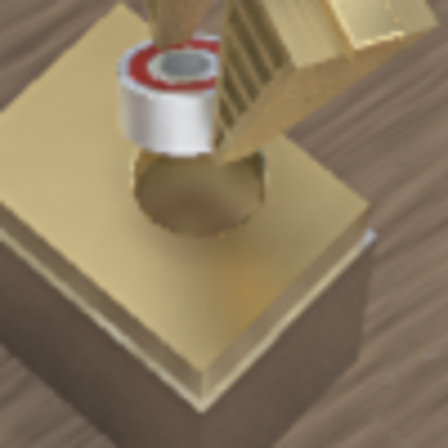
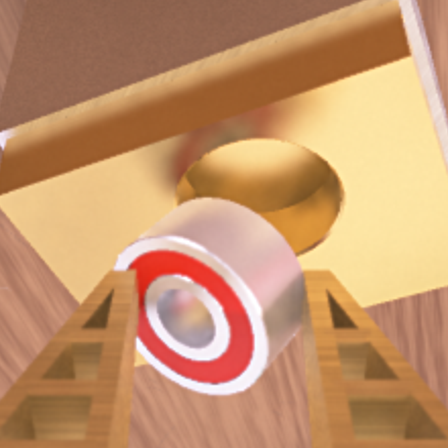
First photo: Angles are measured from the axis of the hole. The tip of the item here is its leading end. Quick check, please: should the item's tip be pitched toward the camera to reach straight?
No

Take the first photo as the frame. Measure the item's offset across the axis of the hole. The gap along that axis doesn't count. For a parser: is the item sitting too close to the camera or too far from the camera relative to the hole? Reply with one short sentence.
It is too far from the camera.

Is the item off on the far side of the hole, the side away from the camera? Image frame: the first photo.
Yes

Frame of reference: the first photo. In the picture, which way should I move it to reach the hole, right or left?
right

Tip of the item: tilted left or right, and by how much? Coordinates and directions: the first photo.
Right by 2°

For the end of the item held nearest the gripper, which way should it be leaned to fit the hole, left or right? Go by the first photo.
right
